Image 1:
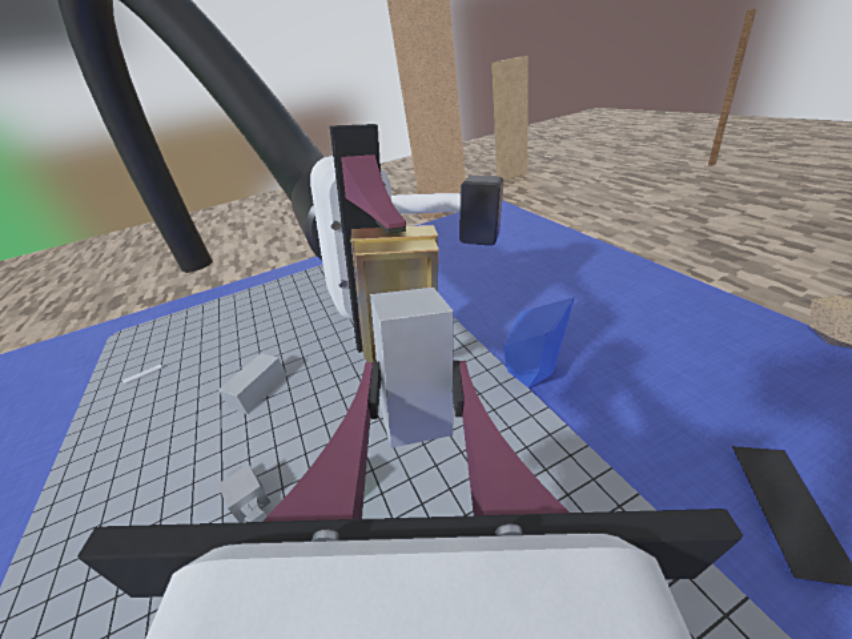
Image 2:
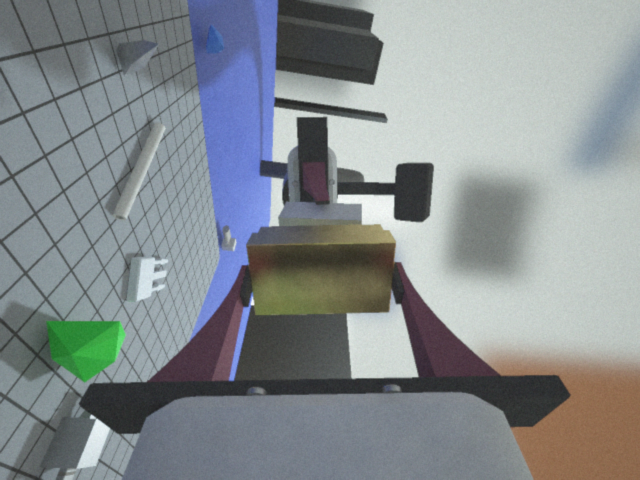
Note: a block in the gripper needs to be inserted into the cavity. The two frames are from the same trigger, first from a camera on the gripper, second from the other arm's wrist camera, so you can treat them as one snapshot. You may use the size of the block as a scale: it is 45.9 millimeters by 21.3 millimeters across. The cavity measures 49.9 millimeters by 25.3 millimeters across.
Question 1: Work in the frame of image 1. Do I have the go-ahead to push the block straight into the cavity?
No. Tilt the block's tail end 8 deg left and 7 deg away from the camera, pivoting on its leading end. Then guide it straight in.
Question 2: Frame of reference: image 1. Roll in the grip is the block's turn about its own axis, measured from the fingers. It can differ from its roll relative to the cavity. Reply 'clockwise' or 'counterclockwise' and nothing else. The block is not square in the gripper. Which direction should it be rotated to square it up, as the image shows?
clockwise
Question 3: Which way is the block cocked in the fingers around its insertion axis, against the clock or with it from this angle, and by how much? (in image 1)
Against the clock, 2°
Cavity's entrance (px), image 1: [400, 316]
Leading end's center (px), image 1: [405, 351]
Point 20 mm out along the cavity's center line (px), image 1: [404, 344]
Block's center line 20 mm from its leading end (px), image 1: [419, 381]
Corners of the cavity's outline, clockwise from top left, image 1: [363, 261], [431, 257], [430, 362], [373, 367]
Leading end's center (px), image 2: [319, 235]
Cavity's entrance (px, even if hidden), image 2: [321, 254]
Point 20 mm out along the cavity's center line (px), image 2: [320, 238]
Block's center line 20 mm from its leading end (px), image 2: [323, 219]
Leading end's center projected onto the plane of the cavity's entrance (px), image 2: [319, 254]
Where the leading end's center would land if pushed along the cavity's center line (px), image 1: [400, 317]
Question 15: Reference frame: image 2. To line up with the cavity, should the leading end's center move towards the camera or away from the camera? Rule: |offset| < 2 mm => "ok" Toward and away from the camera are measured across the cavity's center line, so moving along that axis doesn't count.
ok
